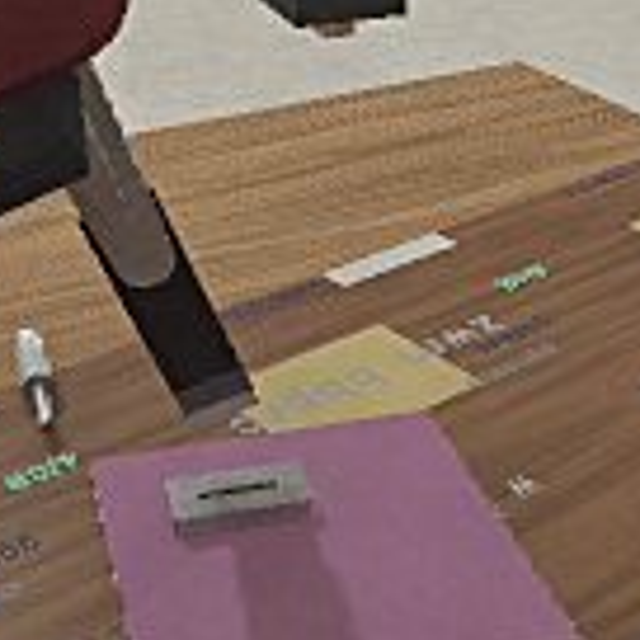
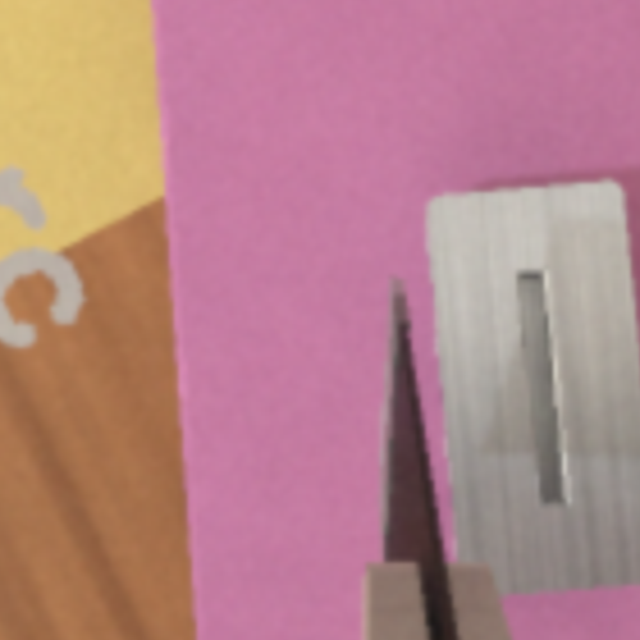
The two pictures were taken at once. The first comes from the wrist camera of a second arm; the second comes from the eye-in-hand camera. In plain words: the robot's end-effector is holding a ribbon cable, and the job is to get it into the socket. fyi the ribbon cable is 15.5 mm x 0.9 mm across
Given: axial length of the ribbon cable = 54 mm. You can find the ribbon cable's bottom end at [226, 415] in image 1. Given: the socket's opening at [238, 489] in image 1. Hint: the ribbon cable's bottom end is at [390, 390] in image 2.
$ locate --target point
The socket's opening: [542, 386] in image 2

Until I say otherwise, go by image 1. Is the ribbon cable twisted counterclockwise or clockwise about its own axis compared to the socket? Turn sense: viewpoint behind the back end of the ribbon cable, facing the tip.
Clockwise

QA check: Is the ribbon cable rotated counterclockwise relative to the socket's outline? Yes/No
No
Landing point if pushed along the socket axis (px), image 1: [228, 460]
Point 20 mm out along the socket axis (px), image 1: [235, 407]

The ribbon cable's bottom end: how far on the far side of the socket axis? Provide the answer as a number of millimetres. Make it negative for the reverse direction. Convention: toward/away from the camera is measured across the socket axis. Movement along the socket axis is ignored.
+10.7

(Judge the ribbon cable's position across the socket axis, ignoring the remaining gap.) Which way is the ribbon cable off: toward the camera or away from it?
Away from the camera, 10.7 mm.
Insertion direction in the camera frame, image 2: [0.04, 0.13, 0.99]

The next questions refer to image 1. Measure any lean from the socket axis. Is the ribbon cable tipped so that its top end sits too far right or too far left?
left
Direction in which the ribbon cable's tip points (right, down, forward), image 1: [0.38, 0.72, 0.58]
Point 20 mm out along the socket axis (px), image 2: [568, 374]
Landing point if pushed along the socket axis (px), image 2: [391, 396]
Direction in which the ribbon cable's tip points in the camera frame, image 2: [0.00, -0.24, 0.97]

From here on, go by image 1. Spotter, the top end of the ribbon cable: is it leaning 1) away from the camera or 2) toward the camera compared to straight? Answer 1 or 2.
2
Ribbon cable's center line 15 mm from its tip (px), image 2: [400, 476]
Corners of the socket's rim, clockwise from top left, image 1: [198, 492], [275, 480], [277, 485], [200, 497]
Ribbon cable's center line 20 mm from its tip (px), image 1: [187, 342]

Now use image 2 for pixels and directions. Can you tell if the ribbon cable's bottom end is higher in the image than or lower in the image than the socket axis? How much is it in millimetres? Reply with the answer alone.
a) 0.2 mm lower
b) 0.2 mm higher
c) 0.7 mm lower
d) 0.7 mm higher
c
